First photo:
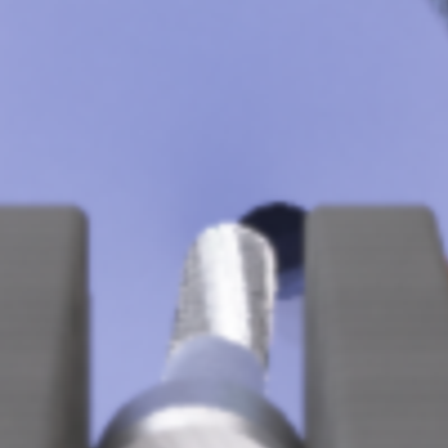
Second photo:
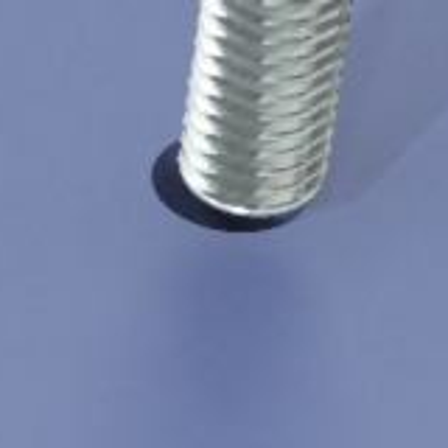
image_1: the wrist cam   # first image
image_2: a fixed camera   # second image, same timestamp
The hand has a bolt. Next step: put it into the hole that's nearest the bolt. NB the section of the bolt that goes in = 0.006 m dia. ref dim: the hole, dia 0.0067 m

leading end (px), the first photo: (230, 268)
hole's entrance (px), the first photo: (278, 251)
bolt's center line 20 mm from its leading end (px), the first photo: (216, 365)
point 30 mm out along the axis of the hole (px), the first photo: (293, 399)
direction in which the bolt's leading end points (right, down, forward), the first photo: [0.05, -0.34, 0.94]
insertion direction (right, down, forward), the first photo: [0.00, -0.34, 0.94]
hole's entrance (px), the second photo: (232, 181)
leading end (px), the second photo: (250, 172)
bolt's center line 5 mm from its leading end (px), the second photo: (265, 76)
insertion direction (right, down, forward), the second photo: [-0.02, 0.72, 0.70]
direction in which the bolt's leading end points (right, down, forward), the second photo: [-0.02, 0.68, 0.73]
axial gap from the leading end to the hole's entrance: 3.0 mm
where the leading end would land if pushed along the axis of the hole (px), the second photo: (243, 230)
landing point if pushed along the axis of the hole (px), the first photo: (229, 255)
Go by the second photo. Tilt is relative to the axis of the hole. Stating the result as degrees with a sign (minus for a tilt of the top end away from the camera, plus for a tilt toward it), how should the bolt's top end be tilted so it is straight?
-3°
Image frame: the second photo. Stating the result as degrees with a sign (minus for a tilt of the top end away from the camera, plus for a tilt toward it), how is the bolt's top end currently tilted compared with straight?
+3°
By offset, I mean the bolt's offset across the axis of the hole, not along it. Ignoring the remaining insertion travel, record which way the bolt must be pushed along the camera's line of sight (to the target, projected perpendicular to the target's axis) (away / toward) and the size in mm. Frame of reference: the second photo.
Away, 3.1 mm
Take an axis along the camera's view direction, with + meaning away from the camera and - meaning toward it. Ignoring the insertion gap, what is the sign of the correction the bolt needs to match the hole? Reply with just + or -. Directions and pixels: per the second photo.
+
